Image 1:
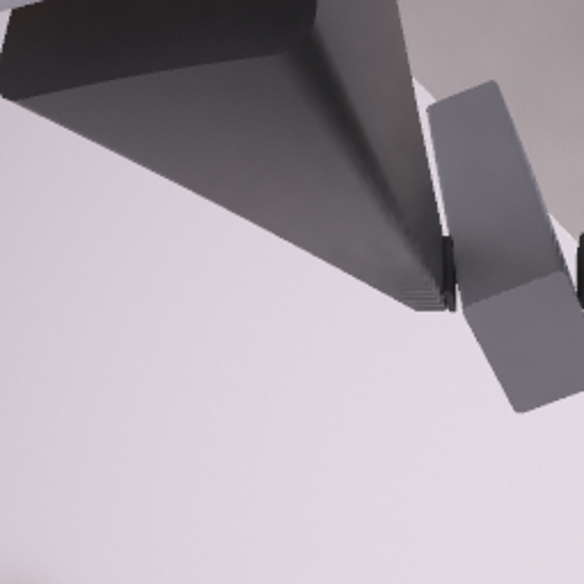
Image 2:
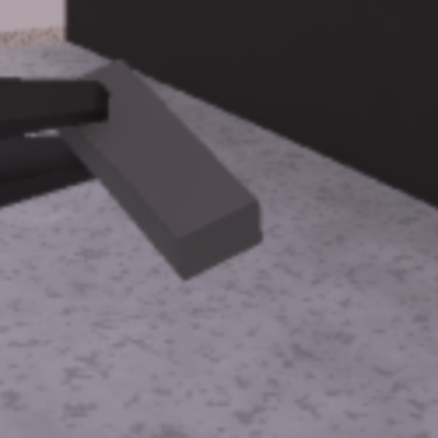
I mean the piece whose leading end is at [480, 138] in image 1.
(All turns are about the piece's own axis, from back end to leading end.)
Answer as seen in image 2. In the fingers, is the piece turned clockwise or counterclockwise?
clockwise
